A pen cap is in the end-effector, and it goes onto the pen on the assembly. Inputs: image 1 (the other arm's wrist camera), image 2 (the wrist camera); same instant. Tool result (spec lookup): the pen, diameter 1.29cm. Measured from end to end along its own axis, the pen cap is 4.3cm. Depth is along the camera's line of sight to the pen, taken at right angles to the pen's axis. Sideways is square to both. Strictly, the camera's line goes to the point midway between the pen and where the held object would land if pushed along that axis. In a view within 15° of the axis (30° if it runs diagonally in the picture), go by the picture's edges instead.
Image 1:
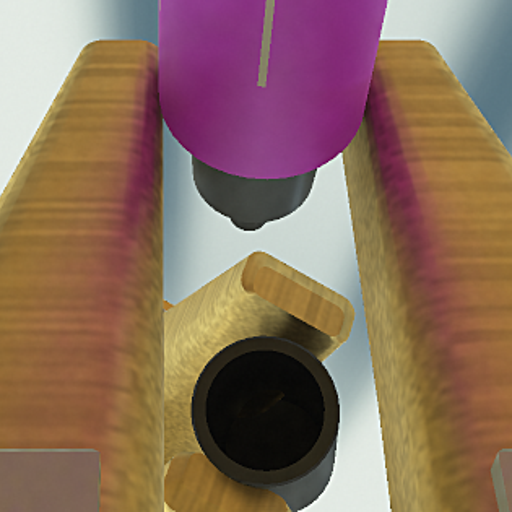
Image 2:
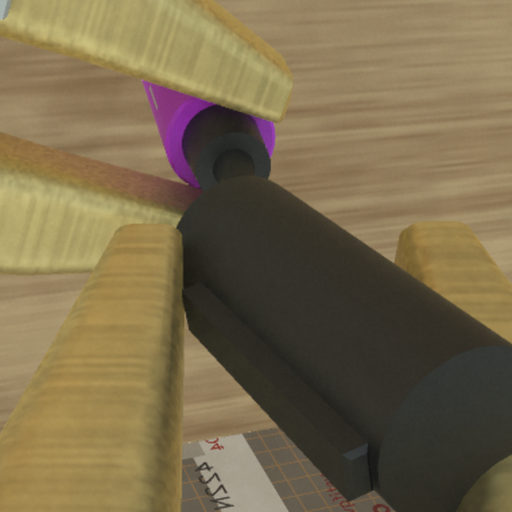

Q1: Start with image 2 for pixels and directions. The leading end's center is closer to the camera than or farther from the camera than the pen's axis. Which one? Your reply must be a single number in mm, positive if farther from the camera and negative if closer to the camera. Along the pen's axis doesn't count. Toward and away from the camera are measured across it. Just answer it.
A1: -7.6
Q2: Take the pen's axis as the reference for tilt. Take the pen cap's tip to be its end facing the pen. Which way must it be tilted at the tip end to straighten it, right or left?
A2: right
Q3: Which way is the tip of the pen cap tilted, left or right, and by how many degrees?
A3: Left, 16 degrees
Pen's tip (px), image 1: [248, 214]
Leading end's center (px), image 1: [264, 409]
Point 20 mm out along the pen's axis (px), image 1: [238, 308]
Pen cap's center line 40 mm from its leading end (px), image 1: [274, 451]
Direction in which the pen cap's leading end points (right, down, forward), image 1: [-0.11, -0.37, -0.92]
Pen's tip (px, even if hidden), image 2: [242, 188]
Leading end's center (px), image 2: [235, 244]
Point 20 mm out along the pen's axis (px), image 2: [271, 247]
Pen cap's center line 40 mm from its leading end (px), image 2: [440, 416]
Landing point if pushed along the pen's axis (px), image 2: [199, 154]
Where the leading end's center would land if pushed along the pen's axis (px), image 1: [285, 283]
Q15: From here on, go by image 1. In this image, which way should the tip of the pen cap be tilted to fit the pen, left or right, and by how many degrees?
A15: Right, 4 degrees
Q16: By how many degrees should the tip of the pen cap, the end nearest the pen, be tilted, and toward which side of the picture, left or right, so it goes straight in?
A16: 4° to the right
